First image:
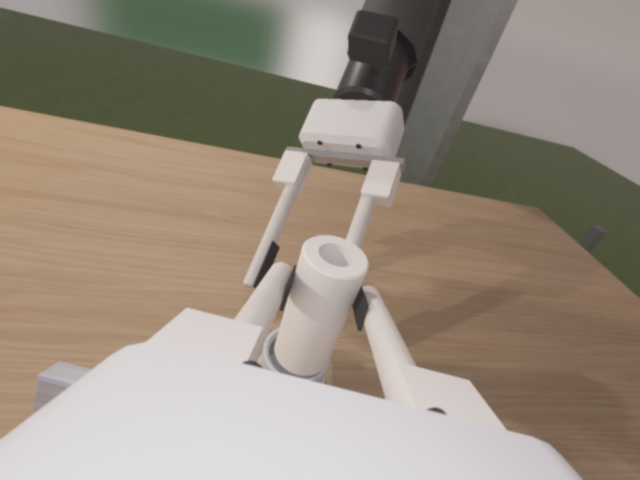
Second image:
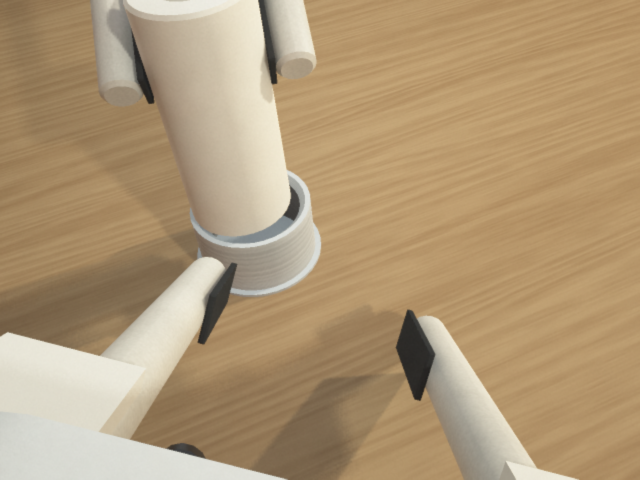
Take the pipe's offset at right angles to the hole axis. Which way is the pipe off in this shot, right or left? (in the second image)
It's off to the left.
